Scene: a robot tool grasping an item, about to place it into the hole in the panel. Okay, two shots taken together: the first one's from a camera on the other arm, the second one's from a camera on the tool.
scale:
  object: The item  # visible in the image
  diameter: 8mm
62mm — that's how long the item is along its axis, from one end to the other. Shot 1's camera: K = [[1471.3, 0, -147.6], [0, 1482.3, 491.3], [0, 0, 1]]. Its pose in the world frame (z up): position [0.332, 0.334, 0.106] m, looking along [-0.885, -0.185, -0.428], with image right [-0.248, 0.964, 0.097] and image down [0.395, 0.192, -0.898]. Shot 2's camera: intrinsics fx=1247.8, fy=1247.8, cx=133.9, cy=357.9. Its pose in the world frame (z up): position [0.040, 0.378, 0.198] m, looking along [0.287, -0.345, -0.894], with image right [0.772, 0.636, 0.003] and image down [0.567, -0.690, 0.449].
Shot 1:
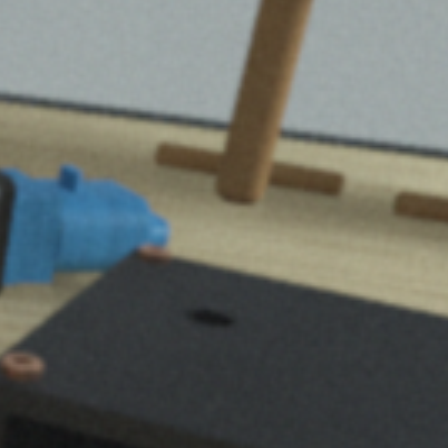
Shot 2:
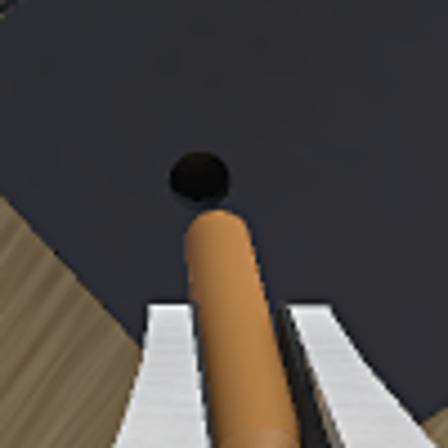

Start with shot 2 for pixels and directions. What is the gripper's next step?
Tilt the item's tail end 3° away from the camera, pivoting on its tip. Move the item 0.001 m left and 0.001 m toward the camera. Then push it straight in.
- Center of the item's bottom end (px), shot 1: [236, 201]
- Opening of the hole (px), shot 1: [209, 318]
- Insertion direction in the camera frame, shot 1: [-0.10, 0.90, 0.43]
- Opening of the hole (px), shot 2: [199, 181]
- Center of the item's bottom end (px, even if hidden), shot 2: [216, 238]
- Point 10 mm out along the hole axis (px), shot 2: [203, 205]
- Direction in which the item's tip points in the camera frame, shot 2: [0.00, -0.40, 0.92]
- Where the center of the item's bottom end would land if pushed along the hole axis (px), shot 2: [207, 185]
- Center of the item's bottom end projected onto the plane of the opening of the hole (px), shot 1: [210, 320]
